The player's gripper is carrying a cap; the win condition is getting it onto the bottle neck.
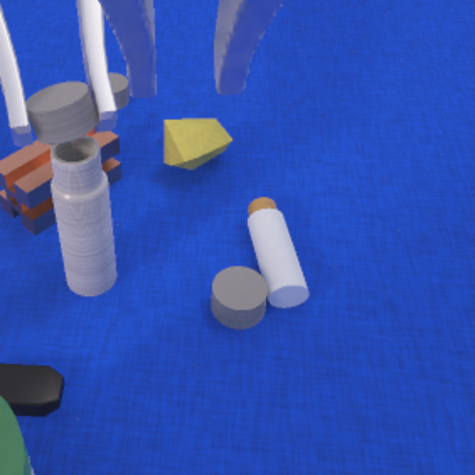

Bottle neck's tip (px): (75, 148)
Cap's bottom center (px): (67, 128)
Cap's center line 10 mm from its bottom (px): (59, 105)
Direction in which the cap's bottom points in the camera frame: [0.22, 0.85, 0.48]
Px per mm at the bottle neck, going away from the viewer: 1.5
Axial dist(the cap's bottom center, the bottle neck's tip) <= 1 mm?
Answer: No
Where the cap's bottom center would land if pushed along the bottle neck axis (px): (71, 156)
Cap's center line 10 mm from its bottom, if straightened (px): (64, 107)
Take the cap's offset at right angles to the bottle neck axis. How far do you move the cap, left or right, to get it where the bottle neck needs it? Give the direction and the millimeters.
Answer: 1.8 mm right
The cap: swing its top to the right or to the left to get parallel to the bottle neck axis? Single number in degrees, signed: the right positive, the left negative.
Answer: +10
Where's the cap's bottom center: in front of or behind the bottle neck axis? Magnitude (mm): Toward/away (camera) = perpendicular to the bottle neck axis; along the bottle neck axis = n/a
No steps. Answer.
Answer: In front, 4.5 mm
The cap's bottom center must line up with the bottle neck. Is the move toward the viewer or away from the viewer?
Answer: Away
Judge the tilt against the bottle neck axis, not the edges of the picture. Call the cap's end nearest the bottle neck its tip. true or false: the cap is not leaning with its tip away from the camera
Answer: true
